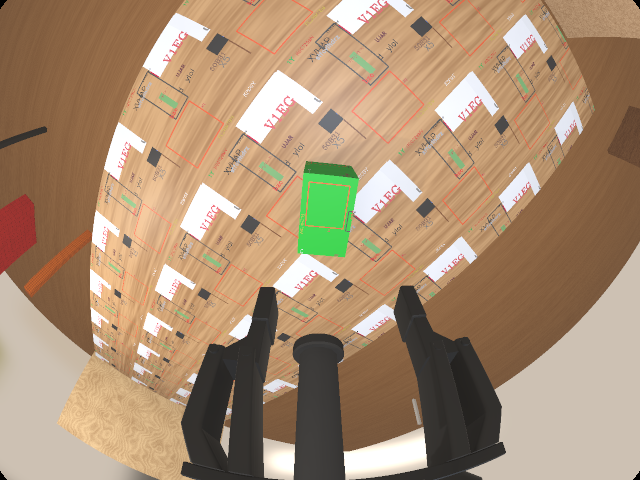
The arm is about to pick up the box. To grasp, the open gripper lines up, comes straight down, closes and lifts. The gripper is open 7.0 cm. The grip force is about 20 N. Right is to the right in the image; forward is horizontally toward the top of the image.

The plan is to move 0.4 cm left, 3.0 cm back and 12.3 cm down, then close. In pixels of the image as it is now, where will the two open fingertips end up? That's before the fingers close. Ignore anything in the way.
(291, 239) and (357, 239)

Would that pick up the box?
Yes
